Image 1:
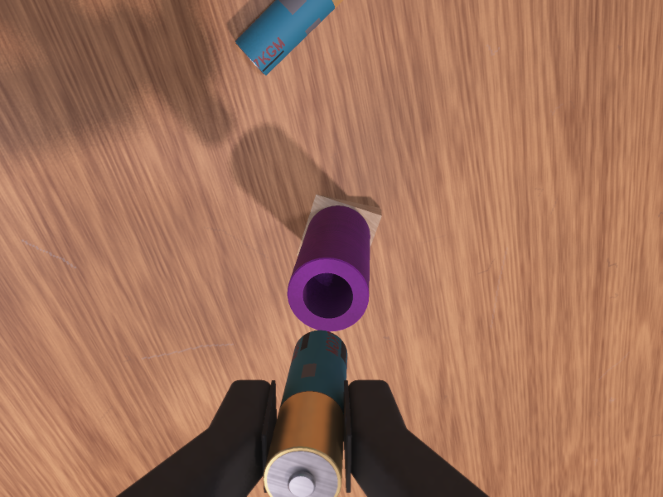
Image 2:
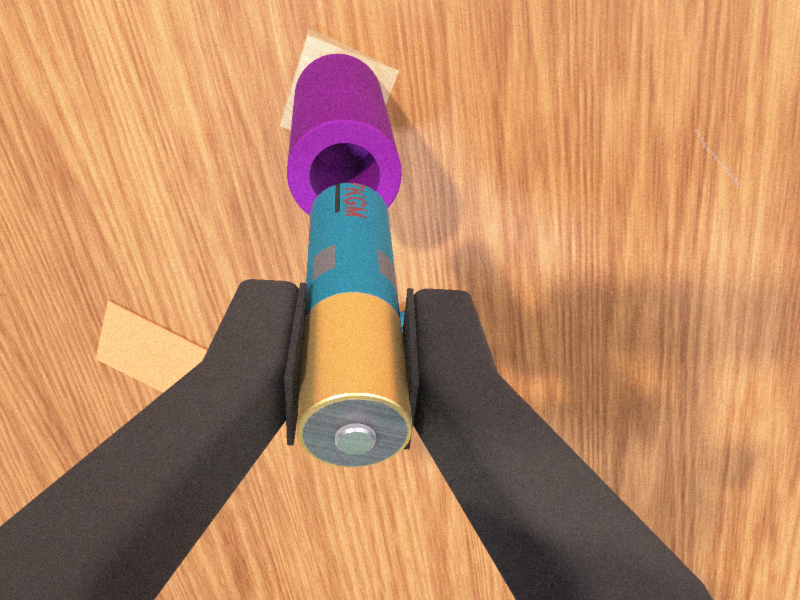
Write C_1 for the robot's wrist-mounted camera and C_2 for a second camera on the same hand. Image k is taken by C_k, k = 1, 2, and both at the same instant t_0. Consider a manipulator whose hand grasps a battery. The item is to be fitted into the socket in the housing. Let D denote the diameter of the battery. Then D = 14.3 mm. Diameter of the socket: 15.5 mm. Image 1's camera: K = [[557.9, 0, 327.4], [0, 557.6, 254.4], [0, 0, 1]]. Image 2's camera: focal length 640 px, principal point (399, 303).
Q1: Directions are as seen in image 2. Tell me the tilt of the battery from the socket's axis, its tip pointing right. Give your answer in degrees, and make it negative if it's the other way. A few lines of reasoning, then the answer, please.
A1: Tip at (349, 216)
50 mm back along its center line: (355, 434)
If it were straight, that would be at (366, 410)
The difference has a component of 12.9 px left
At about 8.28 px/mm, that's 12.9 / 8.28 = 1.6 mm
Its rear end leans asin(1.6 / 50) = 2° that way, so its tip points right
Answer: 2
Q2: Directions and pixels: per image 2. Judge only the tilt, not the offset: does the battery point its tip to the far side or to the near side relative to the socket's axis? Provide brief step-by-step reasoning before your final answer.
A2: If it were straight, the battery would be seen about 27° from end-on
It's seen about 32° from end-on
Its rear end leans 32 - 27 = 5° to the far side, so its tip points to the near side
Answer: Near side
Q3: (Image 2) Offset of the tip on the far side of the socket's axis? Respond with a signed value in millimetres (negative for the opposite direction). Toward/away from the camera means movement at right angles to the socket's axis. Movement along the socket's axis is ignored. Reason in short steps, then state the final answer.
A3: Image 2: tip at (349, 216), socket at (344, 176)
Image 1: tip at (320, 354), socket at (327, 296)
Let g be the gap along the axis, d the offset away from image 2's camera, and s the offset to the right in image 2
s ≈ 0.3 mm
In image 2 it looks 7.1 mm out along the axis: 0.41 g + 0.91 d = 7.1
In image 1 it looks 15.5 mm out along the axis: 0.44 g - 0.86 d + 0.24 s = 15.5
Solving: g = 26.8 mm, d = -4.3 mm
Answer: -4.3
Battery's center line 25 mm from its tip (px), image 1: (313, 405)
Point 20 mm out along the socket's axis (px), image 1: (322, 328)
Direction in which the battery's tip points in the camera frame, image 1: [0.05, -0.29, 0.96]
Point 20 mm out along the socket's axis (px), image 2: (348, 219)
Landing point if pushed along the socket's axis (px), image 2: (344, 159)
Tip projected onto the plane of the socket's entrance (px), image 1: (328, 307)
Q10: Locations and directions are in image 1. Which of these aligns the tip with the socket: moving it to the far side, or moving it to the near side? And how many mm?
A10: 4.0 mm to the near side
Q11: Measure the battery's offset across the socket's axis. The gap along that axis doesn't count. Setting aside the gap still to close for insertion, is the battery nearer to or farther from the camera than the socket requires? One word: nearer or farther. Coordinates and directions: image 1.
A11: farther
